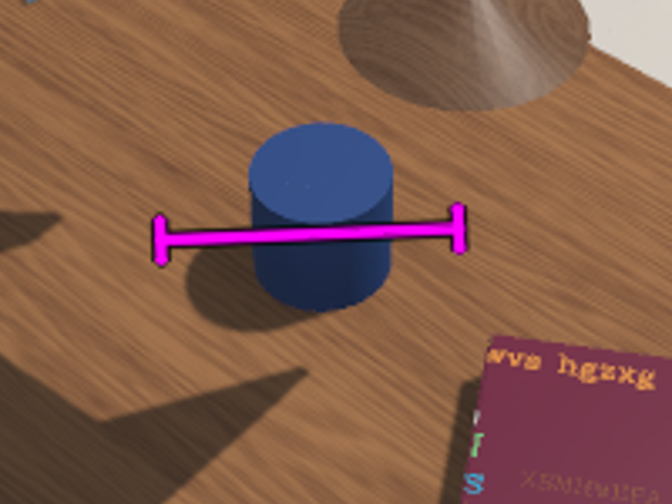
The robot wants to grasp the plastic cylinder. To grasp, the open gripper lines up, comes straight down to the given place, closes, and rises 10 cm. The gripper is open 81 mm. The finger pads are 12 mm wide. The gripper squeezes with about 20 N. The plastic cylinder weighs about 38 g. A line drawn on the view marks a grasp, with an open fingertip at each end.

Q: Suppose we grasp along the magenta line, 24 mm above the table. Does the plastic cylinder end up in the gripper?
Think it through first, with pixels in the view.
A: Open fingertips: [160, 240] and [458, 228]
Way in: clear.
The fingers overlap it by 11 mm from their tips.
Width at the pads: 37 mm
Once gripped, the pads press on it about 20° from head-on.
Weight: about 38 g
Center of mass: [321, 216], 13 mm horizontally from the middle of where it's gripped
The pads can hold that.
Answer: Yes
